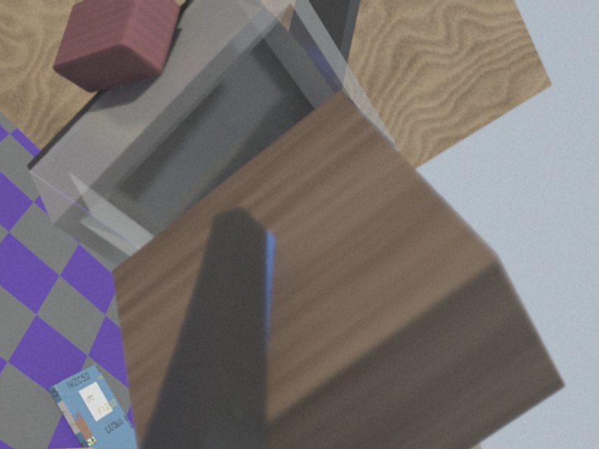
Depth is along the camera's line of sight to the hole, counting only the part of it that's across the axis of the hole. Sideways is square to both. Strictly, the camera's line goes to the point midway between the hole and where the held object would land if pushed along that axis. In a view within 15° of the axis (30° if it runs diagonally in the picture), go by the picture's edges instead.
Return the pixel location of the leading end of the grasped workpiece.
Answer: [279, 242]
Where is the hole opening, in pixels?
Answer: [251, 181]
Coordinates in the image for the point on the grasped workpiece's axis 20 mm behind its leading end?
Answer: [315, 312]
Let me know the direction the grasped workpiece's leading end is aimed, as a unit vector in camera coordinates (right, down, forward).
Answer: [-0.33, -0.61, 0.72]
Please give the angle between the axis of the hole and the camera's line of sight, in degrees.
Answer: 36
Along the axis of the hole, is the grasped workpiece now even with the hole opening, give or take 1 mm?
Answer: No
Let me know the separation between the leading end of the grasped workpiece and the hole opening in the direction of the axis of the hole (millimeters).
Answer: 18.5
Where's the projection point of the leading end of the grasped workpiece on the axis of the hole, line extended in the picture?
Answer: [294, 219]
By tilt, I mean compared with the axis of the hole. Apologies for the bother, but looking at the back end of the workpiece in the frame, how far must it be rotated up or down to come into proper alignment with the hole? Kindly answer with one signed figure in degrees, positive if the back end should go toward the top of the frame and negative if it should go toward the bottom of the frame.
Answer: +12°
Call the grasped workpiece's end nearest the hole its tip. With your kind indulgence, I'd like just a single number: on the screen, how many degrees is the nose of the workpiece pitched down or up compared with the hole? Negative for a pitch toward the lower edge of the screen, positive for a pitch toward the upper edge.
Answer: +12°
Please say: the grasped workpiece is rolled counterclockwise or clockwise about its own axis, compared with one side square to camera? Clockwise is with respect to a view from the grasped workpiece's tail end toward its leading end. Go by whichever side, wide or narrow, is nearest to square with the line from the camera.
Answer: Counterclockwise
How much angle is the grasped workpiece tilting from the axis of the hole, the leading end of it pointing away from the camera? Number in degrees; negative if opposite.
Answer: 3
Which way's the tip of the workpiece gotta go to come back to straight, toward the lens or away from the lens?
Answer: Toward
